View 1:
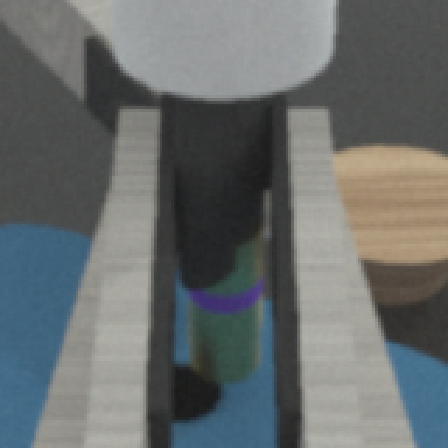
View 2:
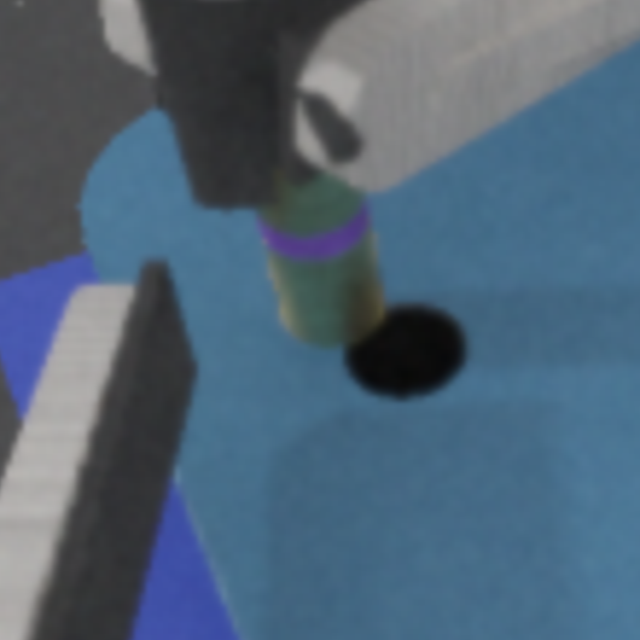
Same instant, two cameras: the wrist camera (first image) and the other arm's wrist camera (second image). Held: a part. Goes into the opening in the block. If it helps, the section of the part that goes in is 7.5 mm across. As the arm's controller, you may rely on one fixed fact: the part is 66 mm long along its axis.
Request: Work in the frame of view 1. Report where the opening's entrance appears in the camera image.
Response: (179, 392)
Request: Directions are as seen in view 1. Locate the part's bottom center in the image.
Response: (225, 360)
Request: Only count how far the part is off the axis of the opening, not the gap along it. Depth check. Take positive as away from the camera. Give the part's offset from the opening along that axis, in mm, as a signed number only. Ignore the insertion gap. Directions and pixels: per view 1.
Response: +1.6
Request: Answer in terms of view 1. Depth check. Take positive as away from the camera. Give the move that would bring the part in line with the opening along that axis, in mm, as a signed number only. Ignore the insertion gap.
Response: -1.6
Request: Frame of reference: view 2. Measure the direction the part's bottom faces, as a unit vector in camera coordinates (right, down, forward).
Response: [-0.02, 0.59, 0.81]
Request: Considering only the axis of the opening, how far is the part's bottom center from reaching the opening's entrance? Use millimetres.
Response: 2.9 mm
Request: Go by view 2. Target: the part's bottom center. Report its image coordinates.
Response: (334, 309)
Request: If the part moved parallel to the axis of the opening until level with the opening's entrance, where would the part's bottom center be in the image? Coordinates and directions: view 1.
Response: (225, 380)
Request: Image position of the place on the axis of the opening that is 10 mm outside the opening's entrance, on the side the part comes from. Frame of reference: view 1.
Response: (177, 320)
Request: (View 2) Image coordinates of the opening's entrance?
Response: (405, 350)
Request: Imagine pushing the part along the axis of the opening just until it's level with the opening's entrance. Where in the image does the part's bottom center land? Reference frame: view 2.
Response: (339, 335)
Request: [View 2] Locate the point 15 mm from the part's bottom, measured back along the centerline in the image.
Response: (303, 164)
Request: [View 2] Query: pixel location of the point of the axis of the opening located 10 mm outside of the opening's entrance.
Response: (390, 260)
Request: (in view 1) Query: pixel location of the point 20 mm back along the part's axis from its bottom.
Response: (224, 208)
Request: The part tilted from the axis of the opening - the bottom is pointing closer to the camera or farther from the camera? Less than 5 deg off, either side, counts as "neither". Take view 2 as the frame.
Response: neither
